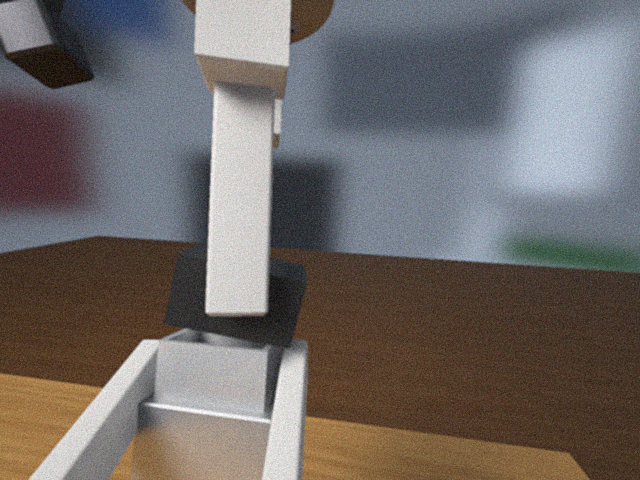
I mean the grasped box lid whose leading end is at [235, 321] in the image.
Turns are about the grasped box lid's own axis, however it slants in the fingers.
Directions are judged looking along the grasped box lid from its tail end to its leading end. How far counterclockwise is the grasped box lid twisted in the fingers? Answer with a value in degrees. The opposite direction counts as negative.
-2.5

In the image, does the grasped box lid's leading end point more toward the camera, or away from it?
away
